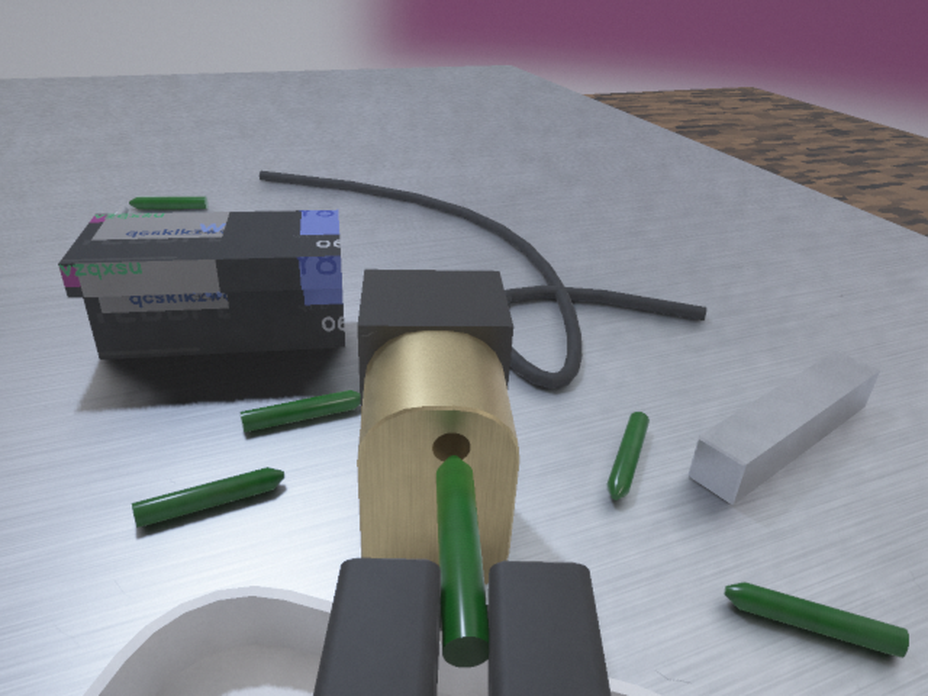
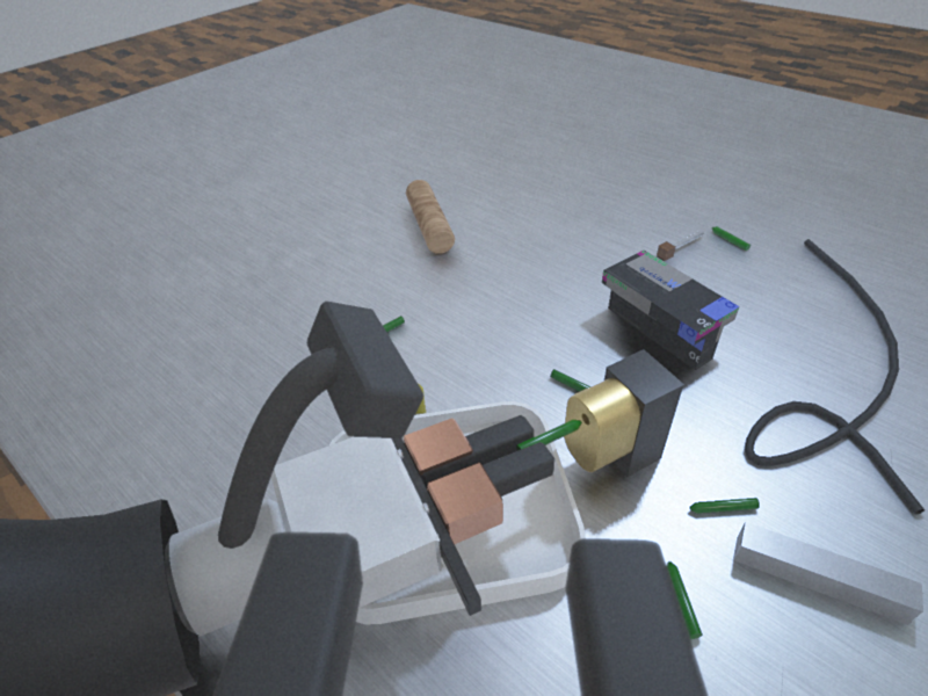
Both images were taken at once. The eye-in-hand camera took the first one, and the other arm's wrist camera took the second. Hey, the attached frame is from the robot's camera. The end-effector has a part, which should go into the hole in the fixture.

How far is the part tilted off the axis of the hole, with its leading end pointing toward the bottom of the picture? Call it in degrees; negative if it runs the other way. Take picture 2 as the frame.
1

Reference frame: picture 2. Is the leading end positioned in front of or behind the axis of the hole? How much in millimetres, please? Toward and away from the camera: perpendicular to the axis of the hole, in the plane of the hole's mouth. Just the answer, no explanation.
In front, 0.1 mm

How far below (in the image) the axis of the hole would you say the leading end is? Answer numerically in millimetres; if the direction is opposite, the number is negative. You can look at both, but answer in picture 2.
0.2

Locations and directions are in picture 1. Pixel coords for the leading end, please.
[453, 460]

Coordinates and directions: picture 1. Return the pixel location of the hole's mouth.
[451, 447]

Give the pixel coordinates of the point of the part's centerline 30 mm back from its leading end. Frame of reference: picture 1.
[463, 603]

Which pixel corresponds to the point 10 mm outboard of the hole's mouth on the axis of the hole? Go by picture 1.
[454, 487]

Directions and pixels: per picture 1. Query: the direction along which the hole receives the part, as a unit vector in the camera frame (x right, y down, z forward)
[-0.07, -0.52, 0.85]

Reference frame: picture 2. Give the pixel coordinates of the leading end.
[580, 422]

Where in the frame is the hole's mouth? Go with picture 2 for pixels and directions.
[585, 419]

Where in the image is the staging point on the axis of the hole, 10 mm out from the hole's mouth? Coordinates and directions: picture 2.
[570, 426]

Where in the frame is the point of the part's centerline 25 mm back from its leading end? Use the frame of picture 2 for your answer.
[540, 440]

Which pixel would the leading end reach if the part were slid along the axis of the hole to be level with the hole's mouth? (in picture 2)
[585, 419]

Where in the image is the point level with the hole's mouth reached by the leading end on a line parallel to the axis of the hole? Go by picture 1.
[452, 447]
